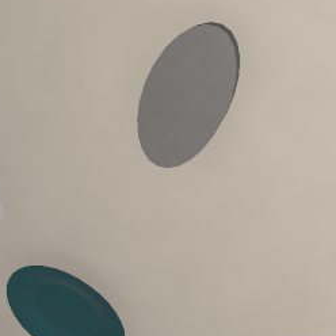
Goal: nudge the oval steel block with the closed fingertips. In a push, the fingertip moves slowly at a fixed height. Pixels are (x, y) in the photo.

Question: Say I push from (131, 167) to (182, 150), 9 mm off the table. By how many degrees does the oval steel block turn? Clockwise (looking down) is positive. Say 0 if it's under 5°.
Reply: -22
